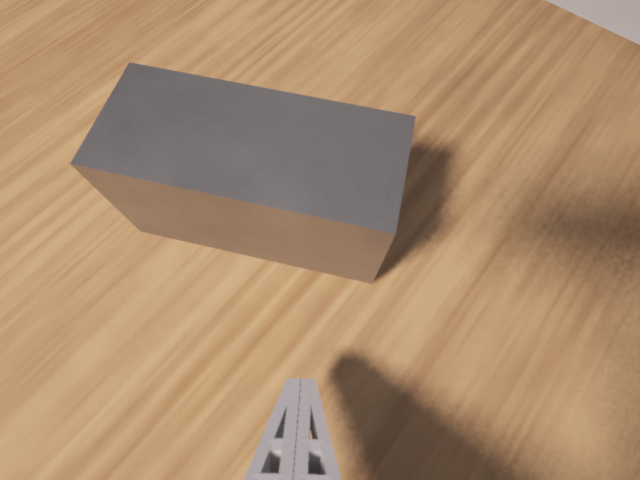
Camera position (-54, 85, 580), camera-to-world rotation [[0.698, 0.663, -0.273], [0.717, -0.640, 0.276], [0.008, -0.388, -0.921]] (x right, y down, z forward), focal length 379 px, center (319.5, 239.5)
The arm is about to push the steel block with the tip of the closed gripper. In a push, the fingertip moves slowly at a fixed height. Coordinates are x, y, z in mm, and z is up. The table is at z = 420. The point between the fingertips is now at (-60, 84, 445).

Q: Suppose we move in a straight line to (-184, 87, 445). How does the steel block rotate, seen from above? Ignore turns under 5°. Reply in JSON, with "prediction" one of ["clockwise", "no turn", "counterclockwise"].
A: {"prediction": "clockwise"}
